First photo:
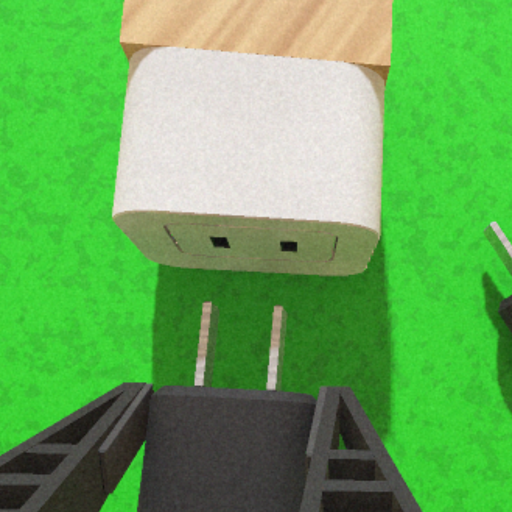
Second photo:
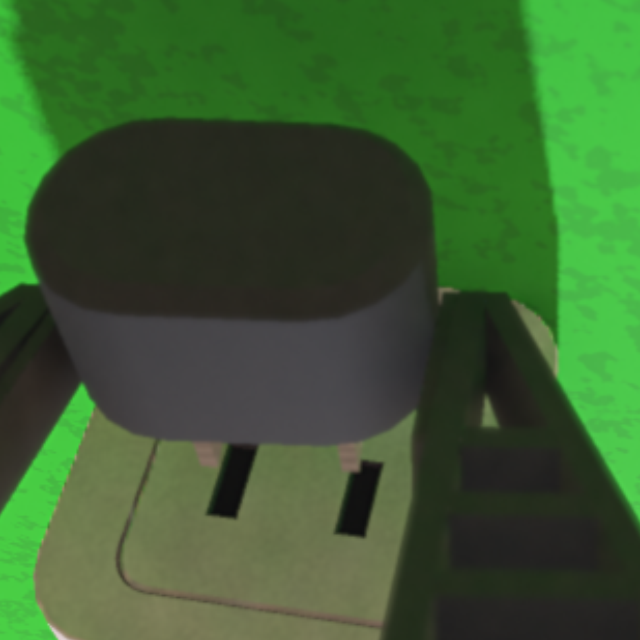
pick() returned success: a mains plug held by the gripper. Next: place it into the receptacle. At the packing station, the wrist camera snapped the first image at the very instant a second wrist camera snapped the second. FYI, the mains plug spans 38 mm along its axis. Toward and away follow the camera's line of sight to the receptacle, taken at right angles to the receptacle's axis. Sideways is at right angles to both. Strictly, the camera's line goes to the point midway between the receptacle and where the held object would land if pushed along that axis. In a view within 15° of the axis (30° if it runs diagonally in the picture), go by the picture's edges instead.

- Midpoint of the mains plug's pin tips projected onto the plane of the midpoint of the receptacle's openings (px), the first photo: (250, 243)
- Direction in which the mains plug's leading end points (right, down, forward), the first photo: [0.05, -0.97, 0.22]
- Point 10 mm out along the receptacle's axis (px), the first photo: (251, 297)
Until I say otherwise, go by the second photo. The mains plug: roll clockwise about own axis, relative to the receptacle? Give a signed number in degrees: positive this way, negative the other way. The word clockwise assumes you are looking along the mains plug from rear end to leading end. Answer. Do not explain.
-7.1
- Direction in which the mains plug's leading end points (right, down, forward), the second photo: [-0.04, 0.64, 0.77]
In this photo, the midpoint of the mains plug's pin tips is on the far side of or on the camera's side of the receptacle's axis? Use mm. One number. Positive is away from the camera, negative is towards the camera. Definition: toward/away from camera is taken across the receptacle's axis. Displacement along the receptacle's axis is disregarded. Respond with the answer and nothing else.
-1
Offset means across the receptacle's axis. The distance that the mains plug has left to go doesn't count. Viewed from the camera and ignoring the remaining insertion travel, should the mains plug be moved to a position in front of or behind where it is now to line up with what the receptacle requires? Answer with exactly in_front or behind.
behind
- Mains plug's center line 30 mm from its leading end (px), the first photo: (229, 475)
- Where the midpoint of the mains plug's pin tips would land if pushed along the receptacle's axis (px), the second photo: (301, 494)
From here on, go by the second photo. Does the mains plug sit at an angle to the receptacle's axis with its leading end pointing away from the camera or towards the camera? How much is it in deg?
Away, 1.2°
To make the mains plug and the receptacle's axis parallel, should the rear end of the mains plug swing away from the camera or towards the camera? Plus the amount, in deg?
Away, 1.2°
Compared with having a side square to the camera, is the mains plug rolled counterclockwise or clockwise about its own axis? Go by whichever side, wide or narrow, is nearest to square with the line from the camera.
Clockwise
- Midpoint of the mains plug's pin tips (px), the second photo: (285, 438)
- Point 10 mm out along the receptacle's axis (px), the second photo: (282, 441)
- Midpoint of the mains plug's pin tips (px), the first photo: (246, 305)
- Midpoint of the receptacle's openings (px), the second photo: (295, 488)
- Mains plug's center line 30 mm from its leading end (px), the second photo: (242, 262)
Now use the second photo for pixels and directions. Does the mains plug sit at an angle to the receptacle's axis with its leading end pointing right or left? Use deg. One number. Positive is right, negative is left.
-0.9
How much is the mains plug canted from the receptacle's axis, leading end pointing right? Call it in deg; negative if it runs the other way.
-0.9
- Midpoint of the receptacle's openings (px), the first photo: (254, 244)
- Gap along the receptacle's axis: 12 mm
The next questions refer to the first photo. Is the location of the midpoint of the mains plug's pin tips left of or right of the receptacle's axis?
Left
